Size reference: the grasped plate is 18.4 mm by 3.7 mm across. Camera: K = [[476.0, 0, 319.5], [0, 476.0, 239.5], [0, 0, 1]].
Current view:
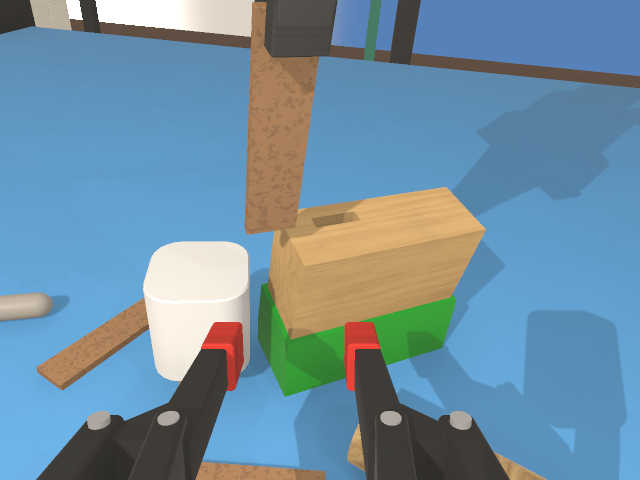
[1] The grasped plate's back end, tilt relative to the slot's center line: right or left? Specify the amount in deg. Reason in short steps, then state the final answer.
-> Tip at [270, 228]
50 mm back along its center line: [280, 105]
If it were straight, that would be at [284, 103]
The difference has a component of 2.7 px left
At about 3.39 px/mm, that's 2.7 / 3.39 = 0.8 mm
Its back end leans asin(0.8 / 50) = 1° that way, so its tip points right
Answer: 1° left
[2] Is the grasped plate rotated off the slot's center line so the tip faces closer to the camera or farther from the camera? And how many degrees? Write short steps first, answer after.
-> If it were straight, the grasped plate would be seen about 48° from end-on
It's seen about 46° from end-on
Its back end leans 48 - 46 = 2° closer to the camera, so its tip points farther from the camera
Answer: 2° farther
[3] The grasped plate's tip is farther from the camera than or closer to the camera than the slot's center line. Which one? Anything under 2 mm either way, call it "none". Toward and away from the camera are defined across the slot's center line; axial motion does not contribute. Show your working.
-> Tip at [270, 228], slot at [335, 219]
Gap along the axis ≈ 10.1 mm
Pushed straight in, it lands at [268, 247]
Its miss has a component of 39.8 px closer to the camera
Scale that way ≈ 1.66 px/mm
Offset = 39.8 / 1.66 = 24.0 mm
Answer: Closer
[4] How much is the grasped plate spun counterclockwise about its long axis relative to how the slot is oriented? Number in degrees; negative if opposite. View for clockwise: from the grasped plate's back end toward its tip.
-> -3
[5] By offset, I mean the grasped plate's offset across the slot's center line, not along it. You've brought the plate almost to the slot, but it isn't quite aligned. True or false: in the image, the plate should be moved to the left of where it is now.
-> False
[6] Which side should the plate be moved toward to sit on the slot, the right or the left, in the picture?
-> right
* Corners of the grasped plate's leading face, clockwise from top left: [244, 228], [292, 221], [295, 228], [246, 235]
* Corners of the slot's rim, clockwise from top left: [310, 218], [354, 211], [360, 220], [316, 227]
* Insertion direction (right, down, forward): [-0.15, 0.72, 0.67]
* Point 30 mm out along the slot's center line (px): [349, 159]
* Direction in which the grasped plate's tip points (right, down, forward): [-0.14, 0.71, 0.70]
